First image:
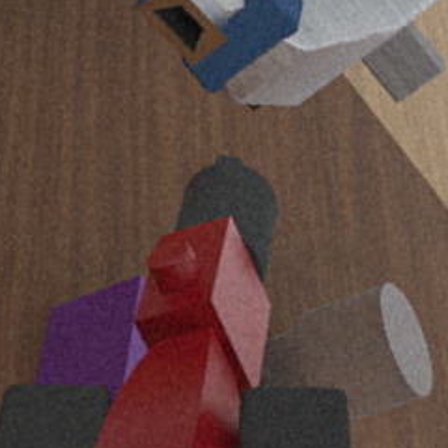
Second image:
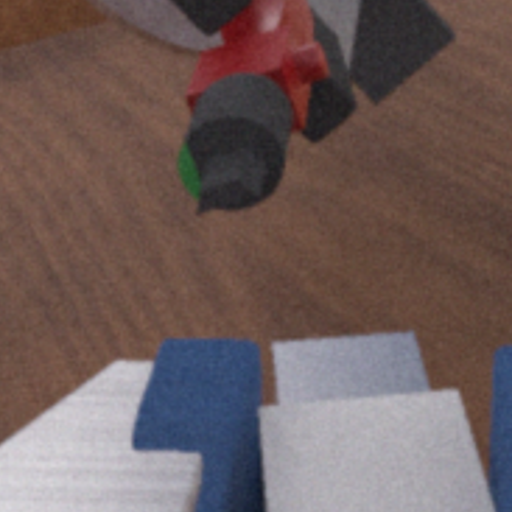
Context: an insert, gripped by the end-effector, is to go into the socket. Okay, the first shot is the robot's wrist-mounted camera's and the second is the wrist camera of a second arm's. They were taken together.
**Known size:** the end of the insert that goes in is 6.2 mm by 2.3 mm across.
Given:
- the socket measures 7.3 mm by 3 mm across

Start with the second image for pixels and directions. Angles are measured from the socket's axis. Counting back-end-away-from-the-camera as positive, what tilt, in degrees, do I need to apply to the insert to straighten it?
-3 degrees
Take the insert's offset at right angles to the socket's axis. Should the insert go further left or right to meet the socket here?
right
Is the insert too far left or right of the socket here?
left
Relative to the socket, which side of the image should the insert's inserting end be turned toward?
Right
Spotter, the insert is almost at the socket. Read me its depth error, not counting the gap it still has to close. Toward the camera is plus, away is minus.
+2.3 mm
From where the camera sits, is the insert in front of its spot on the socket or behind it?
in front
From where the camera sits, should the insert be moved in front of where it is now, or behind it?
behind
